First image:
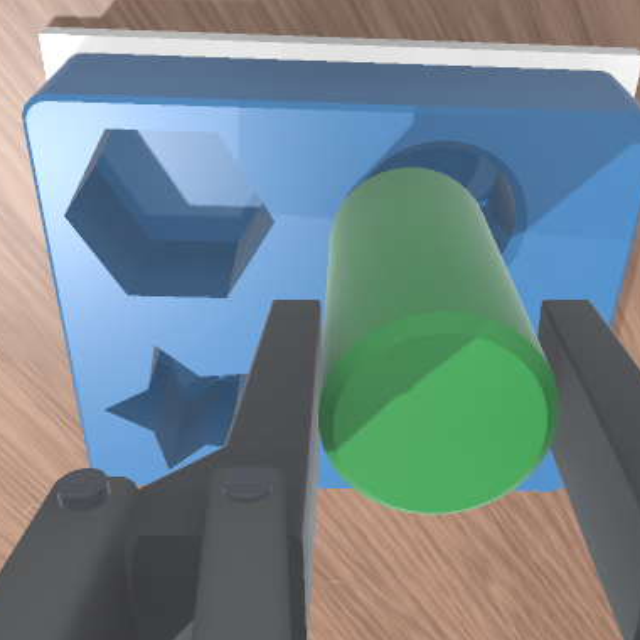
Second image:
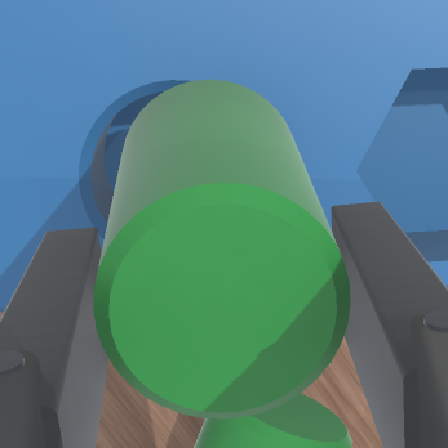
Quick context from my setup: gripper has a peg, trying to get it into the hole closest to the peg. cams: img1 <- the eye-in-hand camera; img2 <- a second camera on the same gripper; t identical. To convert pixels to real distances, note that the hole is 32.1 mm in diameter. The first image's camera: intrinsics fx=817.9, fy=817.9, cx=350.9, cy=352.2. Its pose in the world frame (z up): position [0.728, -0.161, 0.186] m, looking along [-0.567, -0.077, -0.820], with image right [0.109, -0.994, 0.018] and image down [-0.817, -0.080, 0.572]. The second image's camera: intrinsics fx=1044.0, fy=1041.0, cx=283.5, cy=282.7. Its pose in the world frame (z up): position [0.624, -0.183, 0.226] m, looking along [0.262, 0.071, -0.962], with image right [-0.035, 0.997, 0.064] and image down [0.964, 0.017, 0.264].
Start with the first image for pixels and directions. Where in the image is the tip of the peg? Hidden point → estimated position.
[407, 241]

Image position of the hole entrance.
[438, 226]

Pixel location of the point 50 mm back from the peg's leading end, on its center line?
[428, 360]

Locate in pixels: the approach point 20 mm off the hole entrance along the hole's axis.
[449, 274]

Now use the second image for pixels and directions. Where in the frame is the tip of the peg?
[210, 164]

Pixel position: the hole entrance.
[177, 179]

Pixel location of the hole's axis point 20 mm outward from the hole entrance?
[173, 199]

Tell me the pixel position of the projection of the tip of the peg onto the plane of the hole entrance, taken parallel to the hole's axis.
[210, 162]

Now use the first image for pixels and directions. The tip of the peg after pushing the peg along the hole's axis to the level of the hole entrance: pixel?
[407, 237]

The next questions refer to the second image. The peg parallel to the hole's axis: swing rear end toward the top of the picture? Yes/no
yes

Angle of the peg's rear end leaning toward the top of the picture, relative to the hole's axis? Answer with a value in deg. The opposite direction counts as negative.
-7

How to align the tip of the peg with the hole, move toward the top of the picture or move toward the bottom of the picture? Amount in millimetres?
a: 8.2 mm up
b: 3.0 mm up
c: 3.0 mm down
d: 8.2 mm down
c

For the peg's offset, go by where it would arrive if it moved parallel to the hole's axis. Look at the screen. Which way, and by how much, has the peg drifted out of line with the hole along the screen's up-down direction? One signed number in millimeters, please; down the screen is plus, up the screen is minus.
-3.0 mm

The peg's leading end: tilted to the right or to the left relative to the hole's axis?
left

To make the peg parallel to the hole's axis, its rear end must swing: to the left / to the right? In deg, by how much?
left, 2°

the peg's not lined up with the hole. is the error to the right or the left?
to the right
